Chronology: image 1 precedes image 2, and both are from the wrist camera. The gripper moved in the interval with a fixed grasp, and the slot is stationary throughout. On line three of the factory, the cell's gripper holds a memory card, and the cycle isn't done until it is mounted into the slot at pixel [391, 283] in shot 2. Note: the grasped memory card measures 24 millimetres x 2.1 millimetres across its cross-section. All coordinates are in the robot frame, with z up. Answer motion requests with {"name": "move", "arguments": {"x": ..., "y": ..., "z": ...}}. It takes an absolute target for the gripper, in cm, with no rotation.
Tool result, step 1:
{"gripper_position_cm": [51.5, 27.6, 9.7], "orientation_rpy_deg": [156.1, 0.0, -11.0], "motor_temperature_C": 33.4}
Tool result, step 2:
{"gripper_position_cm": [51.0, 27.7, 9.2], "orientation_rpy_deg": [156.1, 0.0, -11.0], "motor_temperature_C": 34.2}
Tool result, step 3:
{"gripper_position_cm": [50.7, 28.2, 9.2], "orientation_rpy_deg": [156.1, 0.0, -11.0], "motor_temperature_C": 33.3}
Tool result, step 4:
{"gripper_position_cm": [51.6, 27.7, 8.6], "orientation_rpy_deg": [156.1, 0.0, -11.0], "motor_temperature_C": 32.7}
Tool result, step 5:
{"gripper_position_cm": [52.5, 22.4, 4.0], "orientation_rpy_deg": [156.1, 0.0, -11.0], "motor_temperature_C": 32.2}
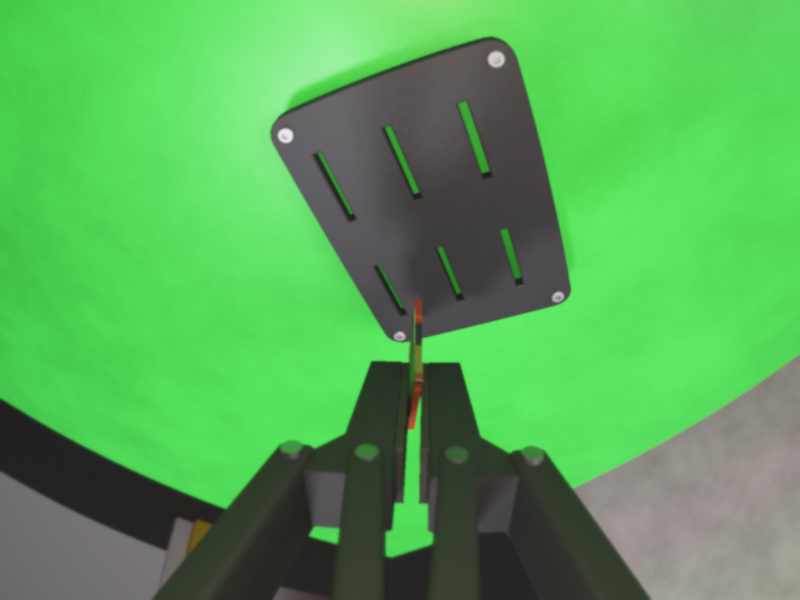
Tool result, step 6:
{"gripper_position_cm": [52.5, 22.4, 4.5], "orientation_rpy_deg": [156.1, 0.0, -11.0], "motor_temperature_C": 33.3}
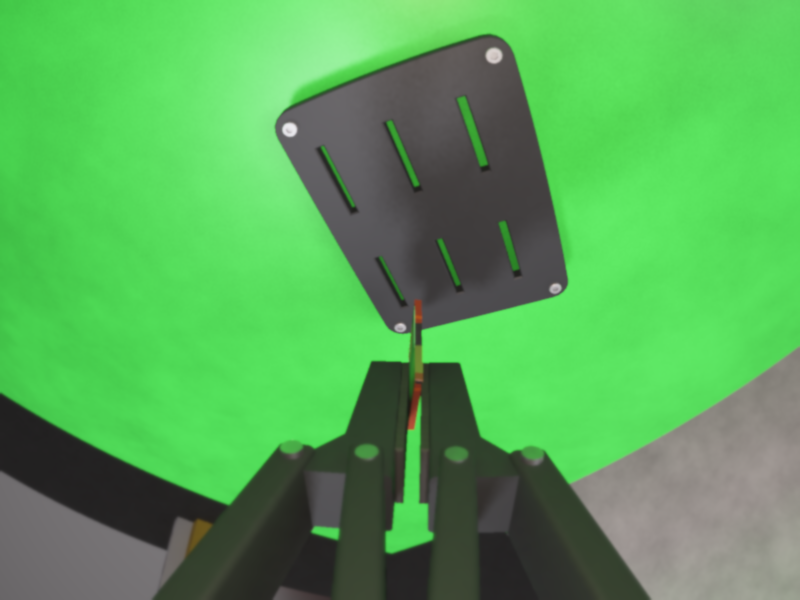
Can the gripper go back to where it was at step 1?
{"name": "move", "arguments": {"x": 51.5, "y": 27.6, "z": 9.7}}

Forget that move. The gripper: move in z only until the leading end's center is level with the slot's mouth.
{"name": "move", "arguments": {"x": 52.5, "y": 22.4, "z": 2.6}}
